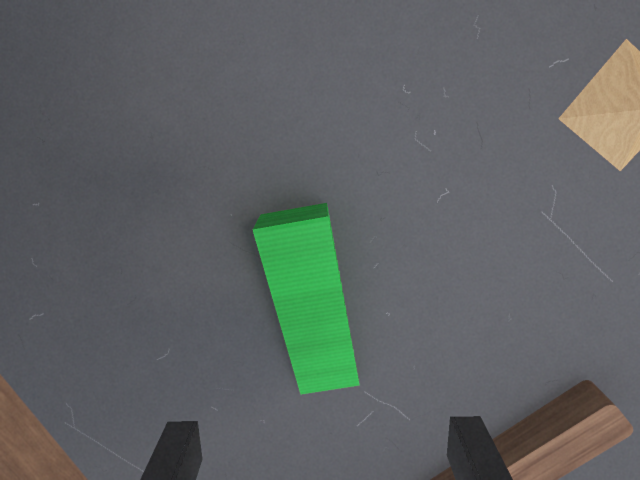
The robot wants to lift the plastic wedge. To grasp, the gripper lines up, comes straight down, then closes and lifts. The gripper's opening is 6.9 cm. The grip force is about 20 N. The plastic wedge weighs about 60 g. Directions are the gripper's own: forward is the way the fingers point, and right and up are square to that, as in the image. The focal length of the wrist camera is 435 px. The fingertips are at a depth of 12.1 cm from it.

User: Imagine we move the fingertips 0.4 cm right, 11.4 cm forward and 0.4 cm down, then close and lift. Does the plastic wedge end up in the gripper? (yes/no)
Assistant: yes

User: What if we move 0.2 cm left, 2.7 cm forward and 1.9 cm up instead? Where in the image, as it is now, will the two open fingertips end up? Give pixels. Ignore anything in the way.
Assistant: [208, 331] and [421, 327]

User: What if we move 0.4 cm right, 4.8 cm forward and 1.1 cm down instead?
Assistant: [243, 371] and [420, 368]
